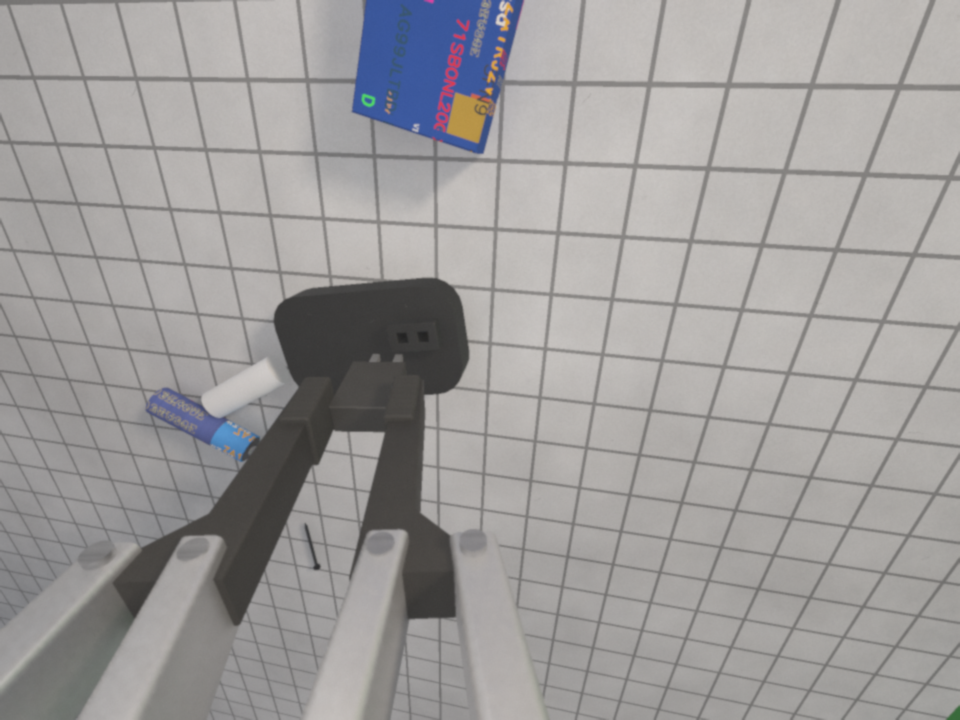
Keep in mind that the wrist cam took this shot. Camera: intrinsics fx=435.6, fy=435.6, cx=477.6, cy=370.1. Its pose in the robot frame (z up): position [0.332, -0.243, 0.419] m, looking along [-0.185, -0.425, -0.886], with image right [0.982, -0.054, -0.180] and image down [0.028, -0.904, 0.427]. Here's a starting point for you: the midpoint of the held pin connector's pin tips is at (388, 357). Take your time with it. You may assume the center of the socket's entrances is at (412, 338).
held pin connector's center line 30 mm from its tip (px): (366, 408)
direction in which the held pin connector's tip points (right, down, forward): [0.04, -0.53, 0.85]
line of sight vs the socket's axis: 28.5 degrees
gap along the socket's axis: 9 mm
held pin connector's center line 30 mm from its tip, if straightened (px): (350, 398)
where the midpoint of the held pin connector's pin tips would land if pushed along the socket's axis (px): (397, 347)
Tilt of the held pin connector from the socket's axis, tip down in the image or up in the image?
up
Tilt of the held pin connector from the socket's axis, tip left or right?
left
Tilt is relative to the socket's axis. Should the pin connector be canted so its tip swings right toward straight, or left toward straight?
Right
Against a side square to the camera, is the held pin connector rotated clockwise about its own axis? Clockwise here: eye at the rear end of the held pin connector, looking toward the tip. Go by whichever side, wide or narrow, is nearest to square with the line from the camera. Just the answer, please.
no
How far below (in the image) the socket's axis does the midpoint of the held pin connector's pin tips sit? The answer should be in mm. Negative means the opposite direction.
+4
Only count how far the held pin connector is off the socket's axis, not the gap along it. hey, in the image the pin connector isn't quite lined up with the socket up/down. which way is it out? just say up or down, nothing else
down
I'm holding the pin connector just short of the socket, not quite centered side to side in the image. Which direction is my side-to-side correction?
Rightward.
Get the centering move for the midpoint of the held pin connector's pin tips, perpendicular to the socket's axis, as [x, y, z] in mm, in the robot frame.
[6.3, 3.6, 0.0]
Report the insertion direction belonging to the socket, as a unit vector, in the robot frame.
[0.00, 0.00, -1.00]
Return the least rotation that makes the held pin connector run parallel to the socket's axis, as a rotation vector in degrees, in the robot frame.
[-6, -8, 0]
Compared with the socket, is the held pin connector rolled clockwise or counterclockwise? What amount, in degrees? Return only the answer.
clockwise, 7.6 degrees
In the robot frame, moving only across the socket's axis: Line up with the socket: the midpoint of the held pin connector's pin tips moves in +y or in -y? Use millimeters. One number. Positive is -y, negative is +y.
-4
